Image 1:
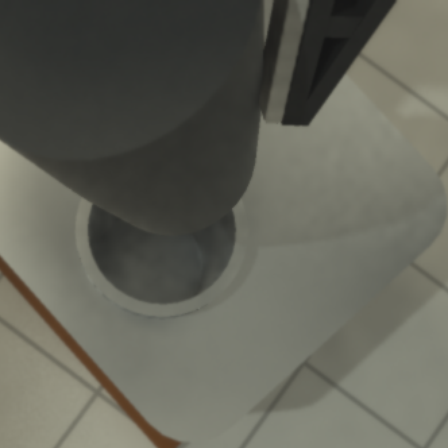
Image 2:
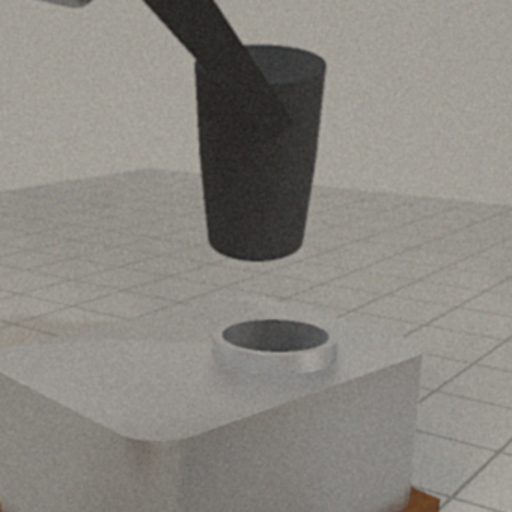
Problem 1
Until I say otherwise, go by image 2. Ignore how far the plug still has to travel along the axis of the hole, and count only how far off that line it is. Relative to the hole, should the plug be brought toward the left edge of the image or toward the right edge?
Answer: It should be brought toward the right edge.

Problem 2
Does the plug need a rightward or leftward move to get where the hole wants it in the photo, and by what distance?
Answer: Rightward, 6 mm

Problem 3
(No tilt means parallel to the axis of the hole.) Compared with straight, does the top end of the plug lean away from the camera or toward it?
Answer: toward

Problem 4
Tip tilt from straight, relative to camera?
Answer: 16° away from the camera.

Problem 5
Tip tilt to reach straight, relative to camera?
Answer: 16° toward the camera.
